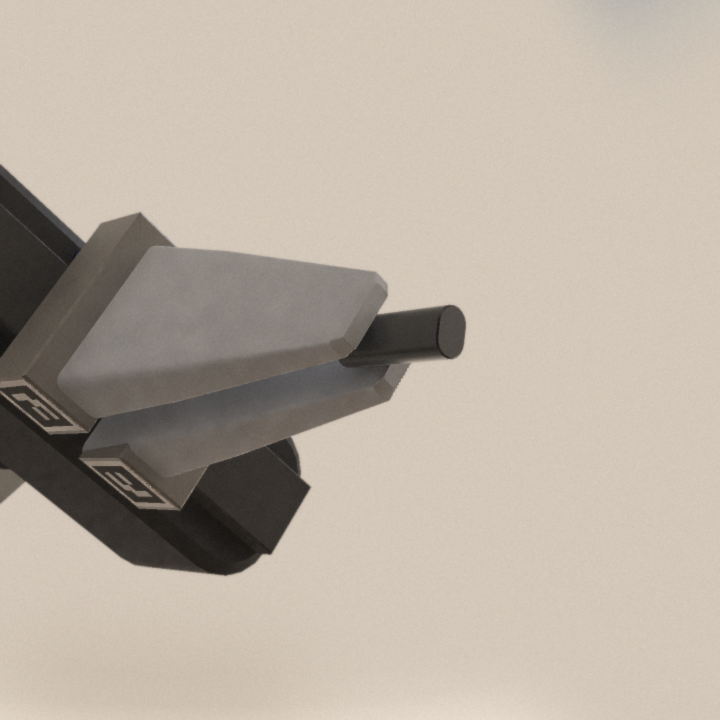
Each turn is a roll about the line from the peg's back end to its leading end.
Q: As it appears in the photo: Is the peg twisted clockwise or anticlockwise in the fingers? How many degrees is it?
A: 27.7° anticlockwise
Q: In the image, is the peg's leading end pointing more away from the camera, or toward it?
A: toward
